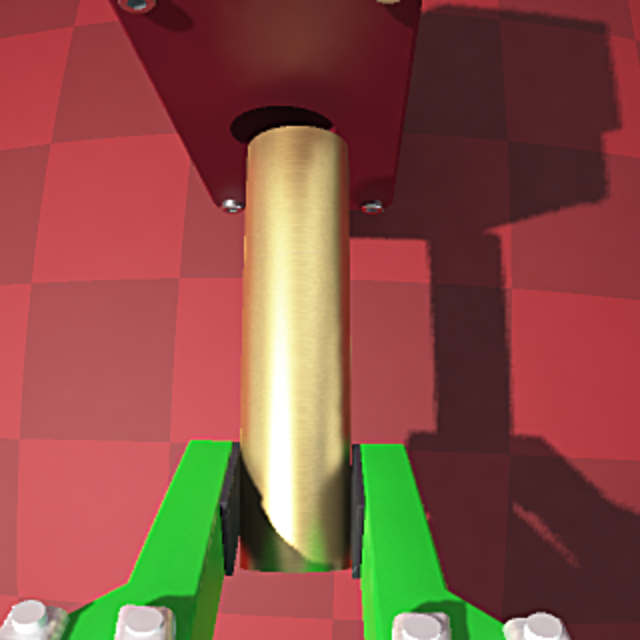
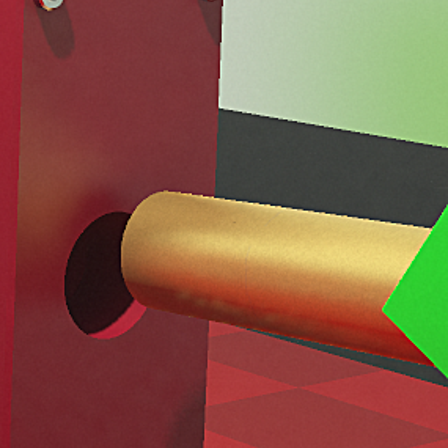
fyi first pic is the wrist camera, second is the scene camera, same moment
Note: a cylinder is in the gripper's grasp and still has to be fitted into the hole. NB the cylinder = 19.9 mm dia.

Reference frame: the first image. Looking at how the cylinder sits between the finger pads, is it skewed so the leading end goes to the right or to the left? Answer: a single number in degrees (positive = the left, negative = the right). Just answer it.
1
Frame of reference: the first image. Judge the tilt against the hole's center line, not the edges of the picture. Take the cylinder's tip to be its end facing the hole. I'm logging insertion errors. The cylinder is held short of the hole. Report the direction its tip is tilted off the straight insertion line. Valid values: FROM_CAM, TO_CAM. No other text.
FROM_CAM
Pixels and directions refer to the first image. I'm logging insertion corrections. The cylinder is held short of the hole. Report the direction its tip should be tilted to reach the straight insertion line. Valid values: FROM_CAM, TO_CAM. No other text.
TO_CAM
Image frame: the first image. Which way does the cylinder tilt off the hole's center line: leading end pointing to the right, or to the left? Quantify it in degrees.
Left, 1 deg
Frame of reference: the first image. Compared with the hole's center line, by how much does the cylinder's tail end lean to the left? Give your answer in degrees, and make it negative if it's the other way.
-1
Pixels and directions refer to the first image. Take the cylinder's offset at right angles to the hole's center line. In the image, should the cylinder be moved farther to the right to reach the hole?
No
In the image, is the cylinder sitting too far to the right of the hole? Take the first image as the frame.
Yes
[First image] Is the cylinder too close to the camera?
Yes.
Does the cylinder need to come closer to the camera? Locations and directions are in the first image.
No.
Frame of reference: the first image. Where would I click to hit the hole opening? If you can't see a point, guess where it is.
x=282, y=130
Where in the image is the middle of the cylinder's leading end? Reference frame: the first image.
x=298, y=151
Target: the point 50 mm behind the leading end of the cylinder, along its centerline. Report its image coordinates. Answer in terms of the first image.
x=295, y=396
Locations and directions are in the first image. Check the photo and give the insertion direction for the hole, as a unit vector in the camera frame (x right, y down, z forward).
[0.02, -1.00, -0.01]
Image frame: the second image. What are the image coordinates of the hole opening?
x=111, y=275
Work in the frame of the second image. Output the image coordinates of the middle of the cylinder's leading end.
x=162, y=250
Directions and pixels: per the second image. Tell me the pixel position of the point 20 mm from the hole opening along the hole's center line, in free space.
x=199, y=299
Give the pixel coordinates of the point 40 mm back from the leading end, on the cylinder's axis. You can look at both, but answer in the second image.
x=360, y=284
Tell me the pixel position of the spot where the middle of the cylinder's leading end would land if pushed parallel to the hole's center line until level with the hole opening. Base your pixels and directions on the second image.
x=129, y=241
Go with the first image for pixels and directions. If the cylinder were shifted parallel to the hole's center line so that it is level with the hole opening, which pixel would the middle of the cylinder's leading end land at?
x=299, y=118
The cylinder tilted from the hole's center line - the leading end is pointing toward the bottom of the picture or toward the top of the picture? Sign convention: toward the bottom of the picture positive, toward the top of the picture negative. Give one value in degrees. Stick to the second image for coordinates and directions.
3
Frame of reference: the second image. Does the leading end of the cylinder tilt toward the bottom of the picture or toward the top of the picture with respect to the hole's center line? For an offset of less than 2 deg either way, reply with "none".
Down
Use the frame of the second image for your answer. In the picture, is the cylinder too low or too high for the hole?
It's too high in the picture.
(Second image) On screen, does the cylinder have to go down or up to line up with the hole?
Down
